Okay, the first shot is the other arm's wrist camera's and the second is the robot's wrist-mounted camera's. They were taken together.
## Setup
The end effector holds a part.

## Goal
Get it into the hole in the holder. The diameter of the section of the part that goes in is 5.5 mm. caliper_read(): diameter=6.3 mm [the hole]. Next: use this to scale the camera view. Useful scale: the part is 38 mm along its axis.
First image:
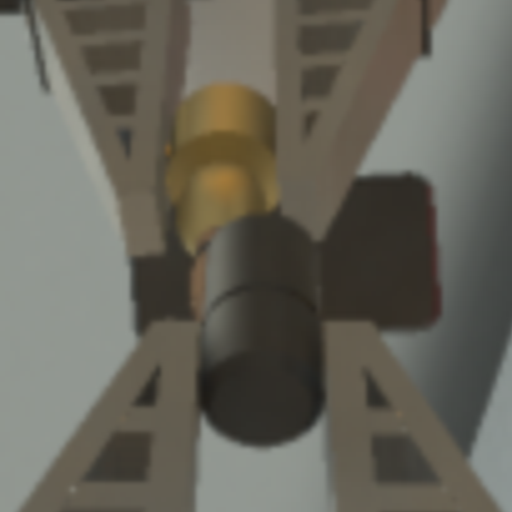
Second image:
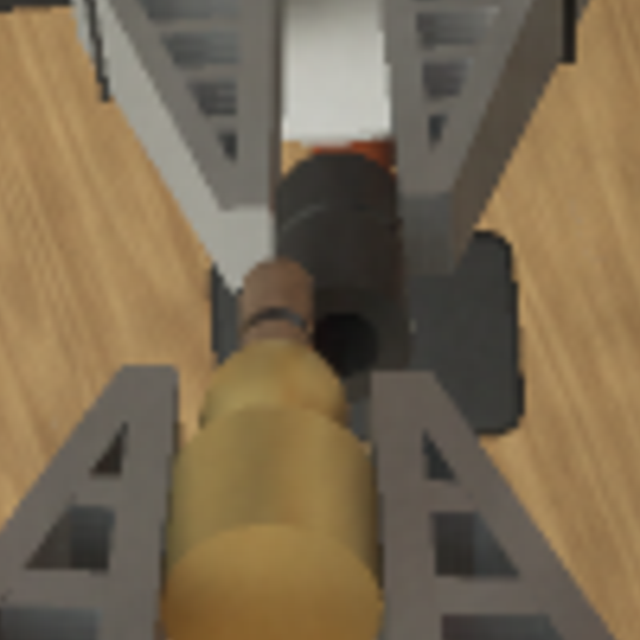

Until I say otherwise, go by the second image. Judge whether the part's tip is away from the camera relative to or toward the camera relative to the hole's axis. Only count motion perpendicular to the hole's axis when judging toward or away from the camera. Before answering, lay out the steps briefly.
Tip at (276, 286), hole at (341, 345)
Gap along the axis ≈ 0.2 mm
Pushed straight in, it lands at (276, 285)
Its miss has a component of 60.6 px toward the camera
Scale that way ≈ 10.55 px/mm
Offset = 60.6 / 10.55 = 5.7 mm
Answer: toward
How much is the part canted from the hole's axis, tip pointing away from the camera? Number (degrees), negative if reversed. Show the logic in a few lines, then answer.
If it were straight, the part would be seen about 32° from end-on
It's seen about 32° from end-on
Its back end leans 32 - 32 = 0°
Answer: 0
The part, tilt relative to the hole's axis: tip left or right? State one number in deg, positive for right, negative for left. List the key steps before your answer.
Tip at (276, 286)
30 mm back along its center line: (272, 527)
If it were straight, that would be at (272, 527)
The difference has a component of 0.0 px left
At about 15.21 px/mm, that's 0.0 / 15.21 = 0.0 mm
Its back end leans asin(0.0 / 30) = 0° that way
Answer: 0
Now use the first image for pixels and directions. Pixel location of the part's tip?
(217, 307)
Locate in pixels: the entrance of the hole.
(263, 259)
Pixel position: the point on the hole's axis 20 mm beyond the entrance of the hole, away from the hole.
(263, 162)
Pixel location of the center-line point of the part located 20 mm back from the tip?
(222, 207)
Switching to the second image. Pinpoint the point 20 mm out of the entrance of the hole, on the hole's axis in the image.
(347, 499)
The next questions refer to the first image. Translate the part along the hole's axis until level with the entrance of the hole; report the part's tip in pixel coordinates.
(217, 307)
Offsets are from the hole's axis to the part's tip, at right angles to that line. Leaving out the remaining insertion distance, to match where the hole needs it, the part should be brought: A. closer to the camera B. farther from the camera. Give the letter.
A
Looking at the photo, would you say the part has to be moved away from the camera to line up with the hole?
No
